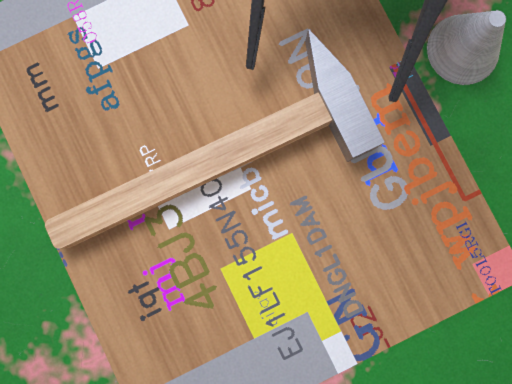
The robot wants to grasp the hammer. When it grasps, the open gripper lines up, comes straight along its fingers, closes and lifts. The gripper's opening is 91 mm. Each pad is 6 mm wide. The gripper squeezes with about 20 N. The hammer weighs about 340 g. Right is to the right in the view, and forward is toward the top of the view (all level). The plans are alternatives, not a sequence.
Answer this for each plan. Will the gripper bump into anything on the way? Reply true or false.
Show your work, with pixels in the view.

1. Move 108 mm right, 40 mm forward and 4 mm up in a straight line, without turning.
Path of the gripper's tip: [321, 84] to [485, 22]
Height above the table: 21 mm to 25 mm
After 39 mm, a finger hits the cone at [477, 23].
Answer: true

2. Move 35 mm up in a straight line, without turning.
Path of the gripper's tip: [321, 84] to [328, 67]
Height above the table: 21 mm to 56 mm
Nothing is in the way.
Answer: false

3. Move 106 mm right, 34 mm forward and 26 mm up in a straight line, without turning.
Path of the gripper's tip: [321, 84] to [497, 16]
Height above the table: 21 mm to 47 mm
After 43 mm, a finger hits the cone at [489, 18].
Answer: true
